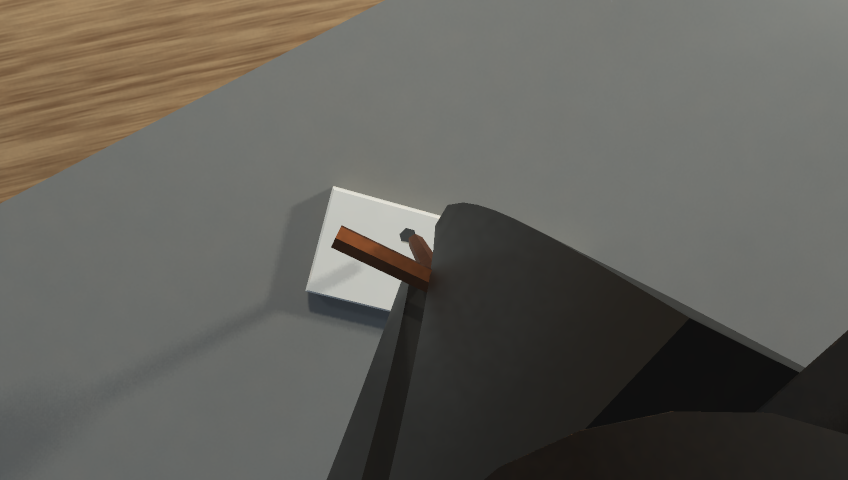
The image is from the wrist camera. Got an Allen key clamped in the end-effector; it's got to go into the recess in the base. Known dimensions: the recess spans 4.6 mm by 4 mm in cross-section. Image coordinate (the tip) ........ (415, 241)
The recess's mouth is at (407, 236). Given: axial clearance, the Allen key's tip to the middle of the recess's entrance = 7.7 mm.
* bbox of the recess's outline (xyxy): [399, 228, 416, 244]
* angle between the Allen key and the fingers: 21°
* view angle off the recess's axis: 9°
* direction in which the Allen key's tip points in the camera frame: [-0.10, -0.14, 0.98]
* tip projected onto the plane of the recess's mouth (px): (412, 237)
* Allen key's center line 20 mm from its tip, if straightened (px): (425, 255)
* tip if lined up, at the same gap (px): (410, 240)
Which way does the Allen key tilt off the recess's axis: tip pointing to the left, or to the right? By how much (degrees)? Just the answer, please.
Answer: right, 1°
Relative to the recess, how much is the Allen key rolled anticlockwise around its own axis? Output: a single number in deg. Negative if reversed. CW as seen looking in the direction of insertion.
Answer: -11
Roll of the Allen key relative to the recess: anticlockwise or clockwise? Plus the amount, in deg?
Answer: clockwise, 11°
